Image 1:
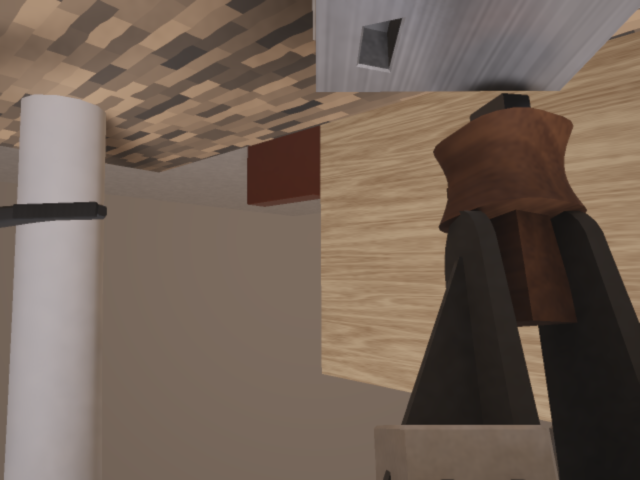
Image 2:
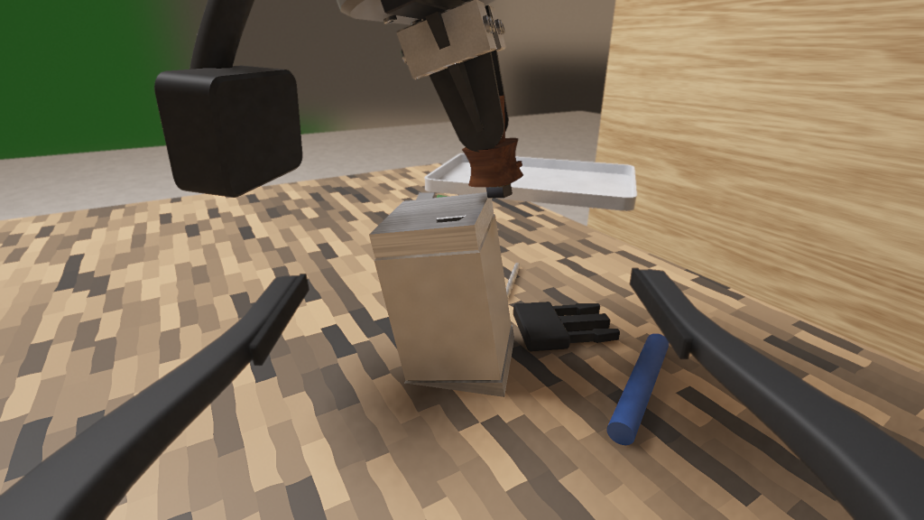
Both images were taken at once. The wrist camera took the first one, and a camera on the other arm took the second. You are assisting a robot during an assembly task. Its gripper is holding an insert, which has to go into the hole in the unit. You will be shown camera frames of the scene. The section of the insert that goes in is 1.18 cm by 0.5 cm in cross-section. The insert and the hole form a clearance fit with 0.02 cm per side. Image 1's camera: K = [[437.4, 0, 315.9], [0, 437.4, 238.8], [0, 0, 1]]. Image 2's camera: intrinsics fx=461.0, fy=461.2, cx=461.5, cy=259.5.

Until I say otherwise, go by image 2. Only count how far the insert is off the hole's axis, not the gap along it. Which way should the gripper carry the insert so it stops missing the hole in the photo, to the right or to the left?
It should carry it to the left.
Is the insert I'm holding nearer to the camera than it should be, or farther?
It's farther than it should be.
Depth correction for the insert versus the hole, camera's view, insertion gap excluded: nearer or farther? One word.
nearer
